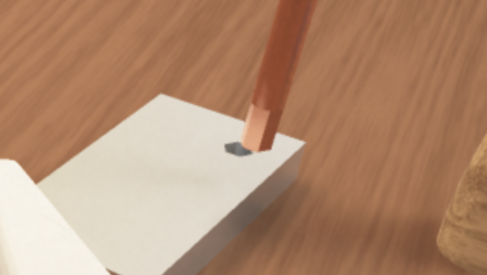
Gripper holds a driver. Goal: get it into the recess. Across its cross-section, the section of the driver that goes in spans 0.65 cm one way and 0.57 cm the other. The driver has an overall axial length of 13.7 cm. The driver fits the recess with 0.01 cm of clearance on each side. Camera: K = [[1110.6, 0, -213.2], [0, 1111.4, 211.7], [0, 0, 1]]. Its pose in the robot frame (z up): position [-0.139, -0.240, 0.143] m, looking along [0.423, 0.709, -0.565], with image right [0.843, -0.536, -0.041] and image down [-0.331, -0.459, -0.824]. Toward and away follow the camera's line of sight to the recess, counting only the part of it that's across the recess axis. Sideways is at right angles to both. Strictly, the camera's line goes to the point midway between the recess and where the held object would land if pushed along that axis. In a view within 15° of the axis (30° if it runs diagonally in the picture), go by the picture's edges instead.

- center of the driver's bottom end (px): (255, 145)
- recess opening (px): (238, 149)
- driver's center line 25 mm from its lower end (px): (287, 35)
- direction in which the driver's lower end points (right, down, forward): [-0.02, 0.82, 0.57]
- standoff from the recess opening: 10.0 mm
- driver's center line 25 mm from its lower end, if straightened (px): (280, 35)
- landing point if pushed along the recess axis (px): (246, 186)
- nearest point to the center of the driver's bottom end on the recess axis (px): (247, 109)

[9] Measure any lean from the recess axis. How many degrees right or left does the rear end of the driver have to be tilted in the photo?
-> 3° left.

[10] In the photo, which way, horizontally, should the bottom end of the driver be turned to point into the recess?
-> Right

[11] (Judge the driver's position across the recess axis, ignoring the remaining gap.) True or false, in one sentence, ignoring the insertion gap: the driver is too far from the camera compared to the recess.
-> False, it is not too far from the camera.

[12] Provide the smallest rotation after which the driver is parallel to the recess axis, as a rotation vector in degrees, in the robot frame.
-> [-2, -3, 0]

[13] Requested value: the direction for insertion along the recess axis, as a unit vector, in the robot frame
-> [0.00, 0.00, -1.00]

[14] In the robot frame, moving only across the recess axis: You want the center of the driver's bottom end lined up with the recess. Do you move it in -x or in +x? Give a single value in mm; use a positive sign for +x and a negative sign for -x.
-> 11.0

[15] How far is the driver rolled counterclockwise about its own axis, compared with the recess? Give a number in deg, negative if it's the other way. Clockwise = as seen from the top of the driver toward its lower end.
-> 2
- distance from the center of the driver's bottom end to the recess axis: 15.4 mm
